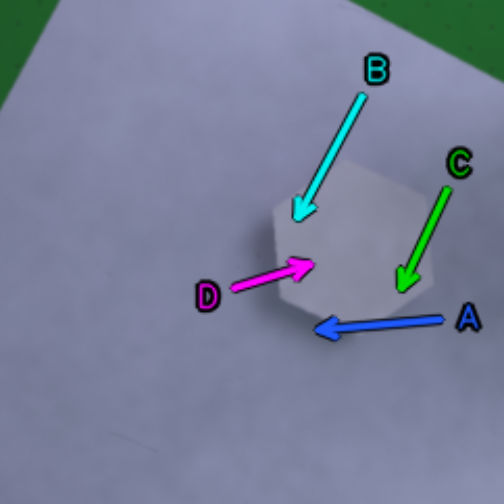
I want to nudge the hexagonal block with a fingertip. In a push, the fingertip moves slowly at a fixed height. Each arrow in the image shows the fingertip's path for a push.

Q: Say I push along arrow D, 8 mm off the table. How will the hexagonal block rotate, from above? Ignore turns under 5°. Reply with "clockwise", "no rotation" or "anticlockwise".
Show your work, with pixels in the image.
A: The push goes from (234, 287) to (309, 264).
In the image, it goes mostly right.
The center of mass is at (351, 249).
The push's line passes through the center of mass.
Pushing right, through the center of mass, slides it with almost no turn.
Answer: no rotation
